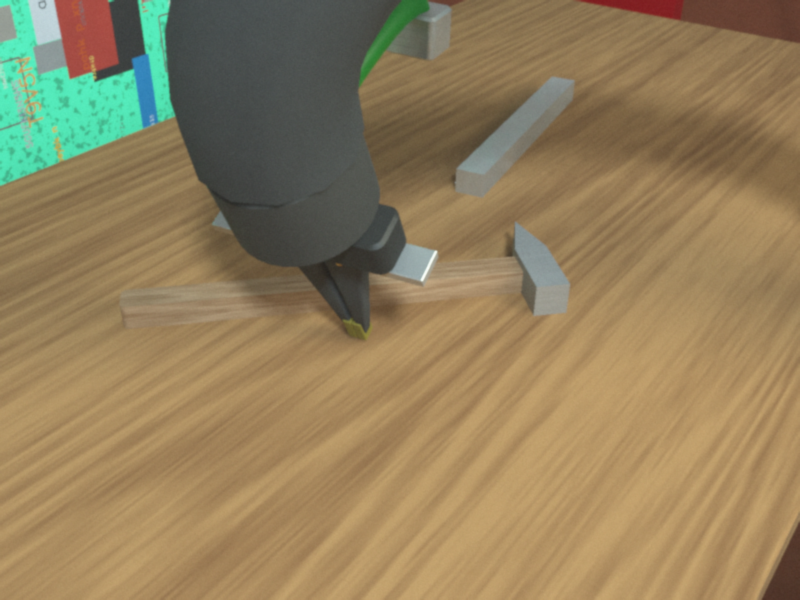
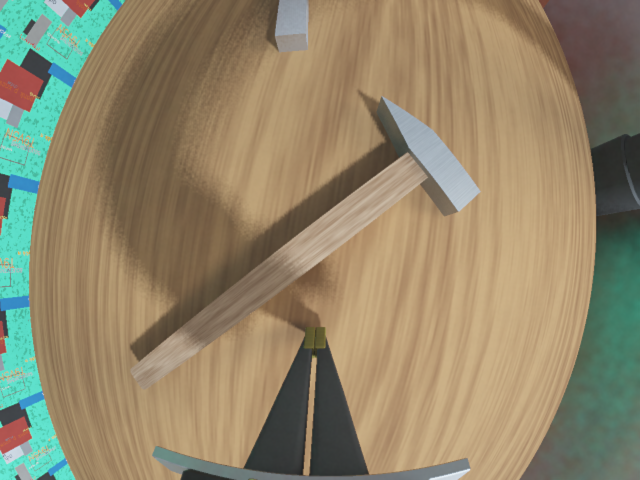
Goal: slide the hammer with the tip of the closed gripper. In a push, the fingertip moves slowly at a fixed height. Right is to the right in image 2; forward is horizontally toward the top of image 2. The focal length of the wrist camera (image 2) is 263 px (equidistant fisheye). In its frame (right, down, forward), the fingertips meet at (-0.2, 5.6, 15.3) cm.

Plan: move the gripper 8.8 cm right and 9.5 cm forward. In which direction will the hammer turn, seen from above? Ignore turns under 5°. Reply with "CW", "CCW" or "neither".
CCW
